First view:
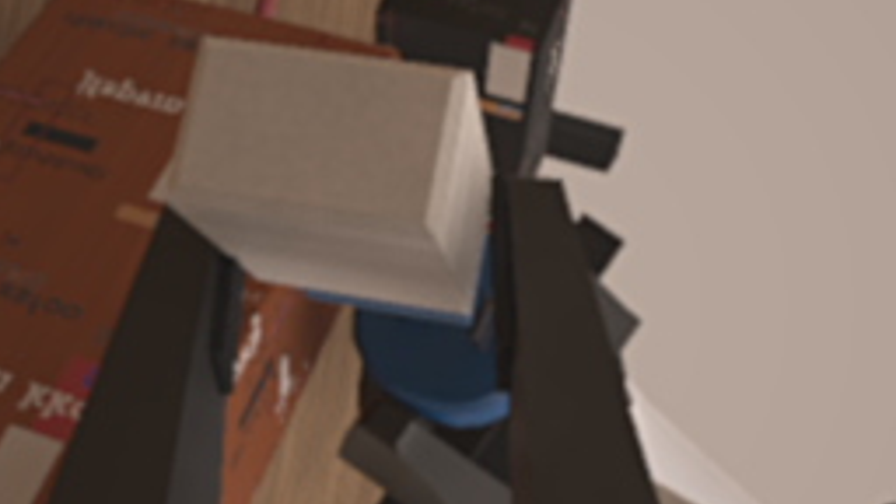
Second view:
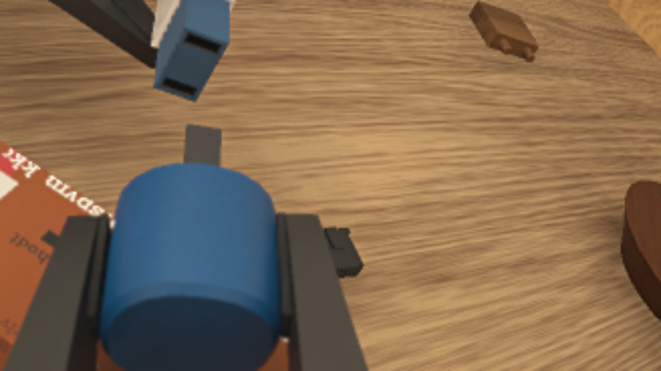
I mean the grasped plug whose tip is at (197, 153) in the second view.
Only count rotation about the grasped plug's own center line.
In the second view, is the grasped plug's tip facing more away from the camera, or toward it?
Away
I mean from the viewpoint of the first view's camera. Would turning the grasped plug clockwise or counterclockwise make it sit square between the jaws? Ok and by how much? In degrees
Clockwise, 12.0°
